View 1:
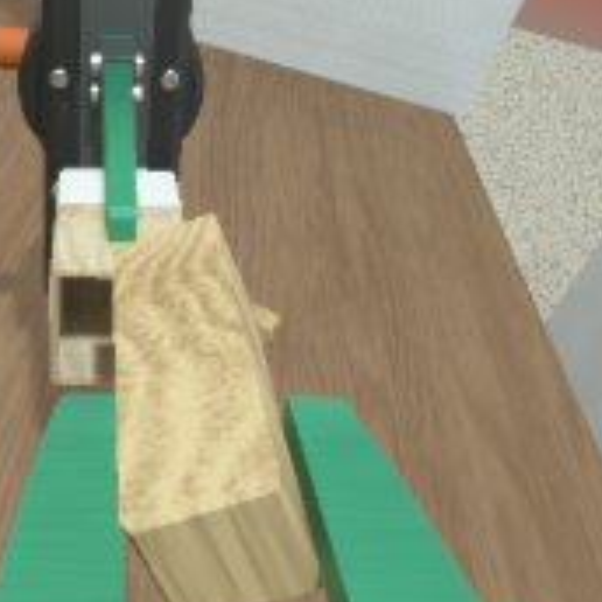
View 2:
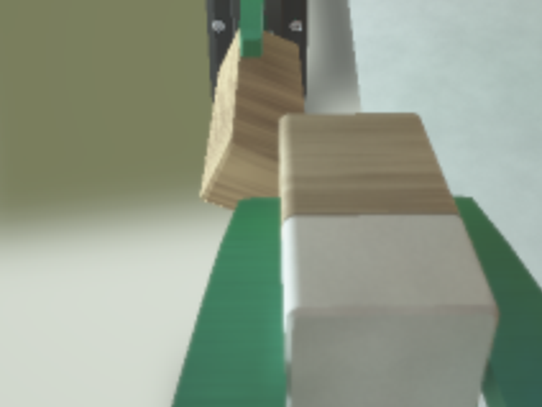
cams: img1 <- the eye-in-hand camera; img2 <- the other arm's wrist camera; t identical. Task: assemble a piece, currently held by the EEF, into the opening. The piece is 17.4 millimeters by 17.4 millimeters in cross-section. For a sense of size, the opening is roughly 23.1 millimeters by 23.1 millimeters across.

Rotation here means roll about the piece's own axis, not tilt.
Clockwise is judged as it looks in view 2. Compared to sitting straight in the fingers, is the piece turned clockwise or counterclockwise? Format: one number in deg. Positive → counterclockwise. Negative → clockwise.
-24
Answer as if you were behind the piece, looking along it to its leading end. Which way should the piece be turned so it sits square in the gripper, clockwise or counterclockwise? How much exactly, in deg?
24° clockwise
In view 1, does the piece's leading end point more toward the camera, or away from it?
away
